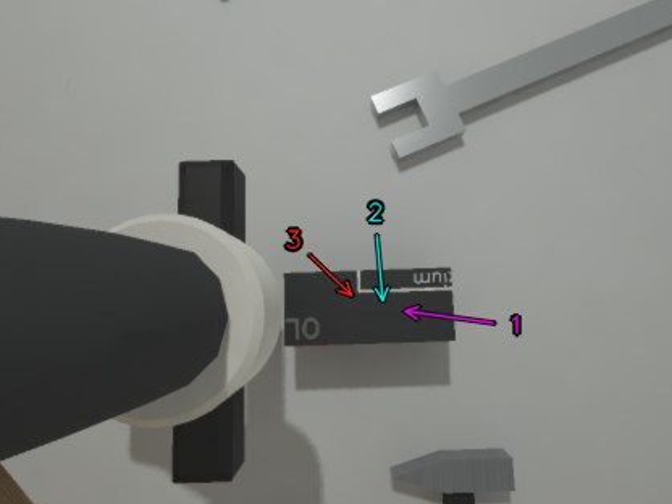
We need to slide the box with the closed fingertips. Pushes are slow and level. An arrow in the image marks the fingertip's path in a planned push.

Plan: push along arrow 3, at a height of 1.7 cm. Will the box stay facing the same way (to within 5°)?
No
